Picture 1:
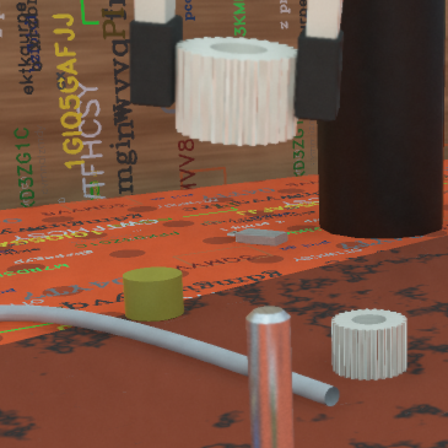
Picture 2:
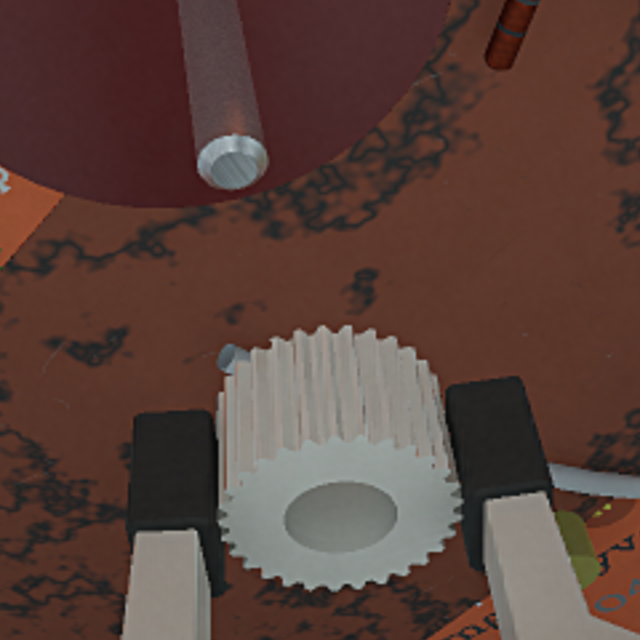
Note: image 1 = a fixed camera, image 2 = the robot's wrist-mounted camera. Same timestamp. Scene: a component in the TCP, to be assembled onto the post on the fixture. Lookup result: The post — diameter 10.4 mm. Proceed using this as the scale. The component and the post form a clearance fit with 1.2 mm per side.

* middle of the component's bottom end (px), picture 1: (236, 129)
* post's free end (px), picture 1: (267, 310)
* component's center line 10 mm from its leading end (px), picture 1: (237, 87)
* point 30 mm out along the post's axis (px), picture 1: (263, 184)
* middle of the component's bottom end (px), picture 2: (329, 408)
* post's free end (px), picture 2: (234, 170)
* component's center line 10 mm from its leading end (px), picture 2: (335, 464)
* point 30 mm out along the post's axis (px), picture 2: (258, 314)
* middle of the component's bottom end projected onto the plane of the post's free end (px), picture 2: (283, 200)
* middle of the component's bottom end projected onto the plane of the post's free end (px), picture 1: (243, 301)

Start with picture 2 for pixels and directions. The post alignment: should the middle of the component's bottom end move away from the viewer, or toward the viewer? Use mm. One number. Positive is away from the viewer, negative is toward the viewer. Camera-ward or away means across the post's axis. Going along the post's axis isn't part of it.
-8

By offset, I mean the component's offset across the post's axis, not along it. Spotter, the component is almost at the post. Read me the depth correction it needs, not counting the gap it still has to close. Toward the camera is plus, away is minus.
+8 mm

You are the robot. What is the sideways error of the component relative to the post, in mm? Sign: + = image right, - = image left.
+6 mm

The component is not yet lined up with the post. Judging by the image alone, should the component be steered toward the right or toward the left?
Toward the left

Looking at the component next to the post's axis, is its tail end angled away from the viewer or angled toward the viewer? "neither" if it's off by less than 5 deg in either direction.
toward

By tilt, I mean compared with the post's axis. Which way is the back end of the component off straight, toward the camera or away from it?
Toward the camera, by 7°.

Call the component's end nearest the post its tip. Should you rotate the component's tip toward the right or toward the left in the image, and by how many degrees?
Toward the left, 5°

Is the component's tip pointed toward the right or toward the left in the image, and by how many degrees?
Toward the right, 5°
